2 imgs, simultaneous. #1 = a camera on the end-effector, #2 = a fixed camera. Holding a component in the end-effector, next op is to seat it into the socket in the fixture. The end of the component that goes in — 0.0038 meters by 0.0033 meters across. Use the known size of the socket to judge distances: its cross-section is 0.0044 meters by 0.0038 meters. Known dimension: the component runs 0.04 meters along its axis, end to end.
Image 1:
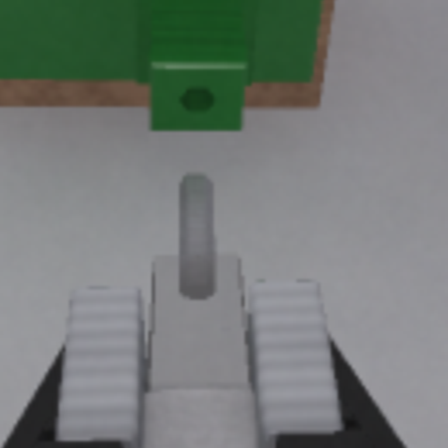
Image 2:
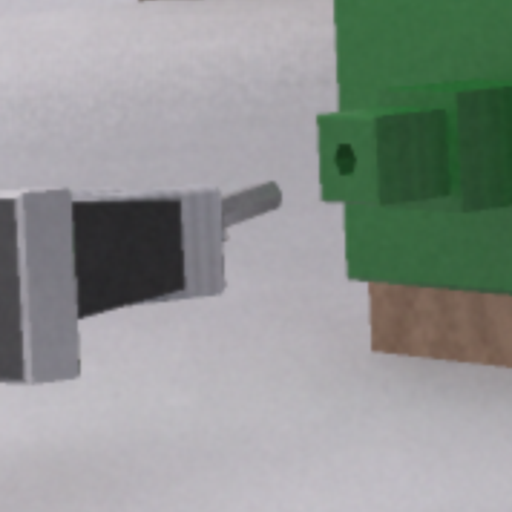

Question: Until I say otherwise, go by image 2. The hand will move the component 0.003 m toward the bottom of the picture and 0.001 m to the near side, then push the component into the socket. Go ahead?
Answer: Not yet. That move goes the wrong way. Tilt the component's rear end 11° toward the top of the picture, pivoting on its tip. Turn it 3° clockwise, as seen from its rear end. Shift the component 0.003 m toward the top of the picture and 0.001 m to the near side. Then push it straight in.
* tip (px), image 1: (195, 182)
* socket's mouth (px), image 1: (197, 100)
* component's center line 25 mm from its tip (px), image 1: (199, 408)
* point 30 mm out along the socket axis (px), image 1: (205, 314)
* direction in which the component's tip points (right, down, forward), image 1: [-0.02, -0.75, 0.66]
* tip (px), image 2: (273, 193)
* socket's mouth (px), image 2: (345, 159)
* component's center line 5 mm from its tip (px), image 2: (238, 206)
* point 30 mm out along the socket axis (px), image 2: (131, 186)
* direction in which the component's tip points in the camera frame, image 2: [0.67, -0.24, 0.71]
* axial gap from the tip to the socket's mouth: 0.010 m
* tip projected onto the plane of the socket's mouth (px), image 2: (344, 184)
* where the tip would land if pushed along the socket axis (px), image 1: (193, 118)
